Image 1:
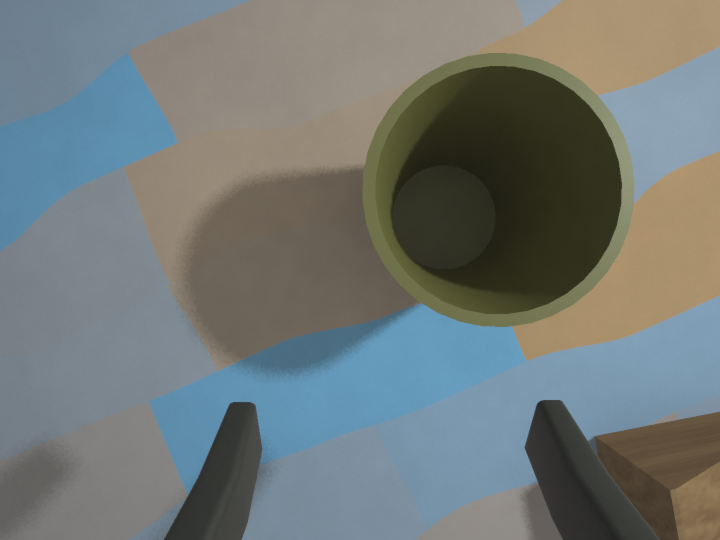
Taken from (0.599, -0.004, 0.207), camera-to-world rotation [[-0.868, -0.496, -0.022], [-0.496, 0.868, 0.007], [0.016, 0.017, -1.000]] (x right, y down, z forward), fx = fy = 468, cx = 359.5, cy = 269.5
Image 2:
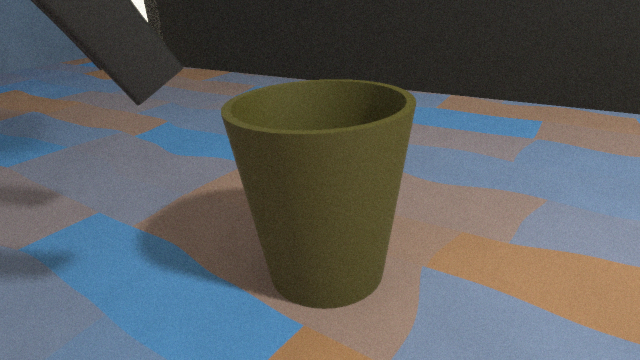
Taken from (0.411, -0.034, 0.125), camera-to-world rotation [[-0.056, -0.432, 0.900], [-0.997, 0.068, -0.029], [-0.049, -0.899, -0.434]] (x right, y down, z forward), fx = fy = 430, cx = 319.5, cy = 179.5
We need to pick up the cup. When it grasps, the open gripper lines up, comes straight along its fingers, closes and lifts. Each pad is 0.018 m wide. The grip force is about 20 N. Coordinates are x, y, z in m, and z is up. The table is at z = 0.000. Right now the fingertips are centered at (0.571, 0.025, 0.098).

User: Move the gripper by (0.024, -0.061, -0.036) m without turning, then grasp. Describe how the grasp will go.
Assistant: It's held firmly, and lifts cleanly.

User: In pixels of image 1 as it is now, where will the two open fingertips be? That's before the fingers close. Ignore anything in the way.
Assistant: (311, 179) and (517, 179)
